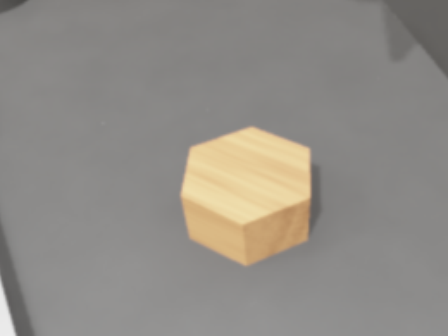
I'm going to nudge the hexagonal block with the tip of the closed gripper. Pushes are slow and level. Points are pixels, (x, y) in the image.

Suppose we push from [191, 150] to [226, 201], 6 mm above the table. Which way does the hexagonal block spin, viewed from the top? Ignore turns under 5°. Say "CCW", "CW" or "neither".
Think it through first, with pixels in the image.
In the image, it goes mostly down.
The center of mass is at [249, 194]. Projected to the push's height, it's at [250, 207].
The push's line passes left of the center of mass.
Pushing down, left of the center of mass, turns it counterclockwise.
Answer: CCW
